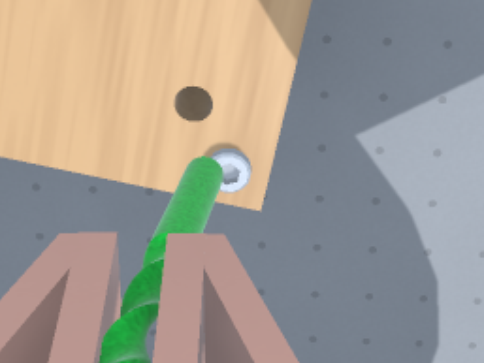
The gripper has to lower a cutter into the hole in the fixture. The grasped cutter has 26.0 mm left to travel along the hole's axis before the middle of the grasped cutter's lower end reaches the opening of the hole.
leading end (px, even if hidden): (204, 173)
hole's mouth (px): (193, 103)
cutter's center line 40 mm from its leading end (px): (143, 313)
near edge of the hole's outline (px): (197, 86)
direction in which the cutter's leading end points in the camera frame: [0.05, -0.34, 0.94]
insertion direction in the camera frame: [0.01, -0.50, 0.87]
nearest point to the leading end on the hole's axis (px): (172, 197)
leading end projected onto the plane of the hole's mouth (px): (222, 82)
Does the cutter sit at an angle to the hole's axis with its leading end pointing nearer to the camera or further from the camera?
further
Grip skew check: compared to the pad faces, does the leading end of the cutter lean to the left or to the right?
right
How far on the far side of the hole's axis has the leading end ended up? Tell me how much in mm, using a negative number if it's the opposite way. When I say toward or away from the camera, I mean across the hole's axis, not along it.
-3.9
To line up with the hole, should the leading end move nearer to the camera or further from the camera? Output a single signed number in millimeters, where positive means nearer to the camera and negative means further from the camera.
-3.9
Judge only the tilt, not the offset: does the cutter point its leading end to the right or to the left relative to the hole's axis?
right
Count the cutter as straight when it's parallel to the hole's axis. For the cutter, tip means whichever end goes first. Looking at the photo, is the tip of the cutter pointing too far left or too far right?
It's pointing too far right.
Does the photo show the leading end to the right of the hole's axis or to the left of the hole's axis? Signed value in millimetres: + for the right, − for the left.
3.1
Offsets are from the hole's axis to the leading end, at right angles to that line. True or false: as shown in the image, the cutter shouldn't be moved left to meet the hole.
False
